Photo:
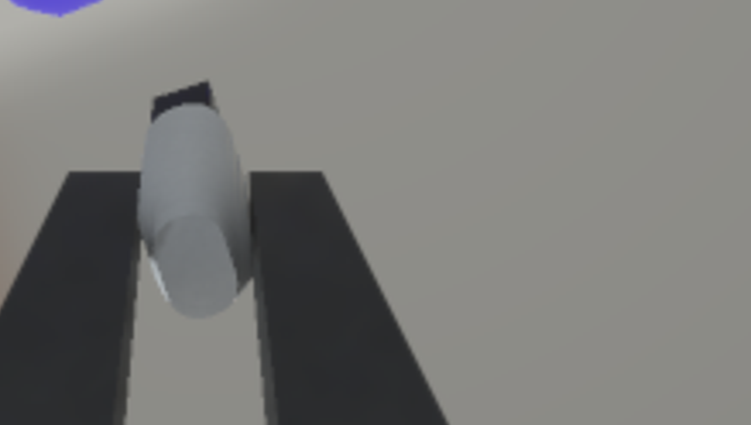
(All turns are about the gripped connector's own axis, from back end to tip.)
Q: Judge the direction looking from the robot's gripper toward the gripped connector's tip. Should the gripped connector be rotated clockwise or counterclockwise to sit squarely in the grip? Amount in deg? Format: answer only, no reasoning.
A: clockwise, 18°
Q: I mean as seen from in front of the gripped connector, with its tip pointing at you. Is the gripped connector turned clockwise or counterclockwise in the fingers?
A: clockwise
